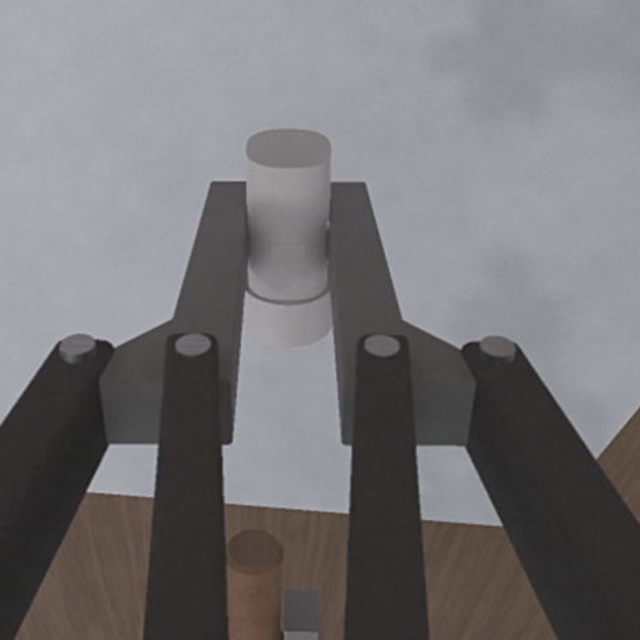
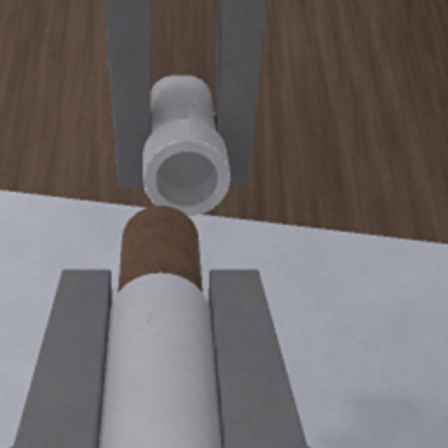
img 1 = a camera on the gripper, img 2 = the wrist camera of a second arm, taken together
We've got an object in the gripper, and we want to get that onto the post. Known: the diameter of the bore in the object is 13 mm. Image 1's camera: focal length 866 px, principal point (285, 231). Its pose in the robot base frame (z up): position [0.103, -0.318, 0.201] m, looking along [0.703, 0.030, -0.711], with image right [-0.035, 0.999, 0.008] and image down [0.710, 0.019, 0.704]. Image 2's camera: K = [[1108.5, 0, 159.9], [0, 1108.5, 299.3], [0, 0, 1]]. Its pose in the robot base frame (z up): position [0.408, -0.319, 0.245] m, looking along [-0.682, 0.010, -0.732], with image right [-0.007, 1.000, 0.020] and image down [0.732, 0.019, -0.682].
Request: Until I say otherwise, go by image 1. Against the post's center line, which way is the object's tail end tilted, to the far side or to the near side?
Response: Near side
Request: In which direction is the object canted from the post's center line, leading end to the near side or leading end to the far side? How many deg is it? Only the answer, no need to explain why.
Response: Far side, 6 degrees
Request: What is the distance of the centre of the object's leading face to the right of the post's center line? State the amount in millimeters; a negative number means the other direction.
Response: 5.5
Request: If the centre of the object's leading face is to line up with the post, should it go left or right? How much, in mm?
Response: Left, 5.5 mm
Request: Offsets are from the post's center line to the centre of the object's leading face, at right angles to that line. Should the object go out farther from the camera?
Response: No
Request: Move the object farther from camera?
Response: No
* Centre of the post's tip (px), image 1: (253, 547)
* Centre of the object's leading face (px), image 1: (287, 318)
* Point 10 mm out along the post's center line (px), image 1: (253, 510)
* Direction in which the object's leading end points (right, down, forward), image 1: [-0.01, 0.85, 0.53]
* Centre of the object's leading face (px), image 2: (186, 179)
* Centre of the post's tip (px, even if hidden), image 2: (160, 238)
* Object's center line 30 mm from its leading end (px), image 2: (181, 117)
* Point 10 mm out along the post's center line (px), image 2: (160, 214)
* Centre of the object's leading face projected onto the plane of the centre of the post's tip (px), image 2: (193, 289)
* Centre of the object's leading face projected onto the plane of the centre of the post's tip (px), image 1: (280, 515)
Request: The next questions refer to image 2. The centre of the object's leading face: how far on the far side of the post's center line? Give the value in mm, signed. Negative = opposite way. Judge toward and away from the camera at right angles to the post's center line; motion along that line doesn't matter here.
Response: 9.6
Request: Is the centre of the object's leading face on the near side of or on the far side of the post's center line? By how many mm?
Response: Far side, 9.6 mm
